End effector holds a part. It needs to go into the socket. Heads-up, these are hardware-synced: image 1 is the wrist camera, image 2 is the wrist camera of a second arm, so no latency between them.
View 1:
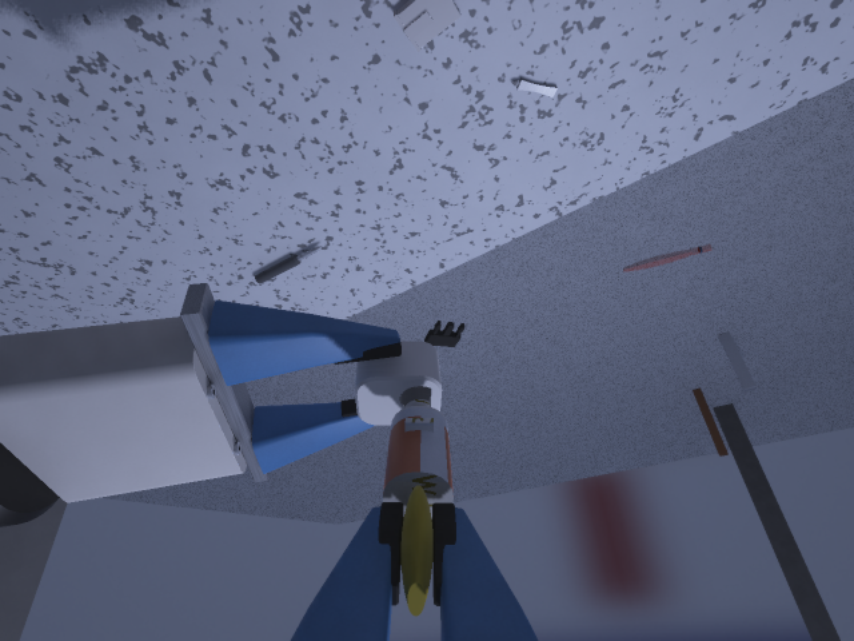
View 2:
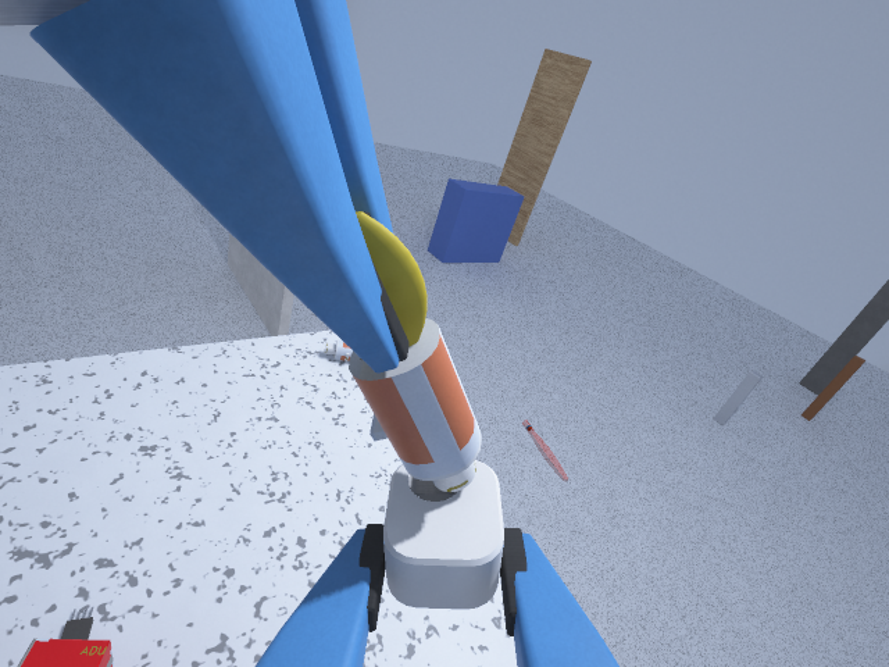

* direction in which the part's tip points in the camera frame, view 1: [0.00, -0.39, 0.92]
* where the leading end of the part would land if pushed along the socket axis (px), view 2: (454, 479)
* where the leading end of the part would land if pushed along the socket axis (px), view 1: (419, 407)
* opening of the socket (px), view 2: (434, 479)
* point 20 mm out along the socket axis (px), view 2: (435, 422)
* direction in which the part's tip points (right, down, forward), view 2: [0.31, 0.78, 0.54]
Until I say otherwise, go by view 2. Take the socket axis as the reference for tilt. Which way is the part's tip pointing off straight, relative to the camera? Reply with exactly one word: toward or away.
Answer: away
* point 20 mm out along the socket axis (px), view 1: (421, 445)
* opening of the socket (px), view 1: (418, 398)
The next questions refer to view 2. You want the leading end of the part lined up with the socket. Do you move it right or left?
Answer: left
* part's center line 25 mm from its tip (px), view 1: (418, 456)
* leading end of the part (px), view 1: (419, 412)
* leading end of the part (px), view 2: (454, 473)
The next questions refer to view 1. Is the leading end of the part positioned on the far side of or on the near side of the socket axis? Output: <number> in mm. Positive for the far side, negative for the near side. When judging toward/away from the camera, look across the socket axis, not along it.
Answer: 5
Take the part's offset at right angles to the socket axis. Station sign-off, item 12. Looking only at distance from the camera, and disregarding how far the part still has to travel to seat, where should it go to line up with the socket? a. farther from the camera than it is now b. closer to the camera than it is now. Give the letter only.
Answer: b
